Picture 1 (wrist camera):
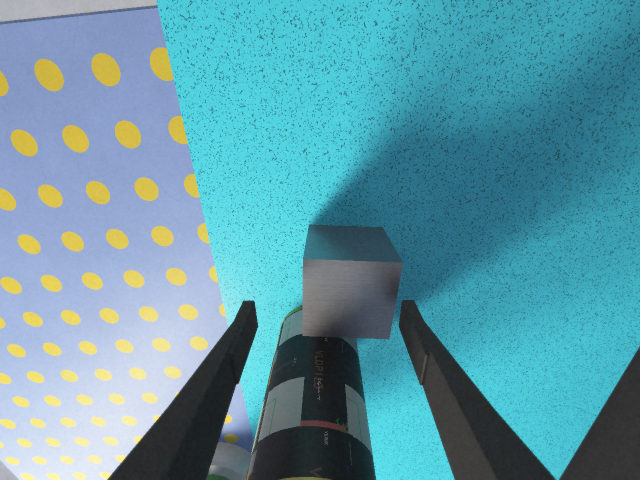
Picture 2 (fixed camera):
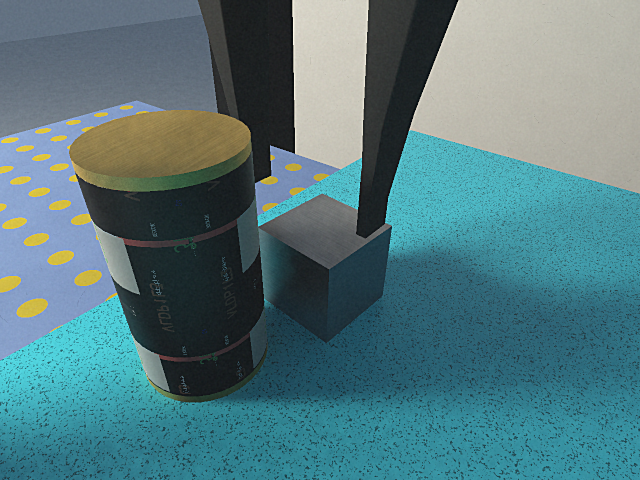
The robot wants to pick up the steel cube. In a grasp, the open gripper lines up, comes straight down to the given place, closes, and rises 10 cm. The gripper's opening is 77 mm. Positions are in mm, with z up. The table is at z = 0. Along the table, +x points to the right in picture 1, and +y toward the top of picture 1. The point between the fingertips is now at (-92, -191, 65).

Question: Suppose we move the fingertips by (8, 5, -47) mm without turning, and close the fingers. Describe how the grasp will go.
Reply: It's held firmly, and lifts cleanly.

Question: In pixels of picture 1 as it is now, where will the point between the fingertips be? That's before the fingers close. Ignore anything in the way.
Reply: (339, 263)

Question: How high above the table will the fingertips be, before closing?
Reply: 17 mm
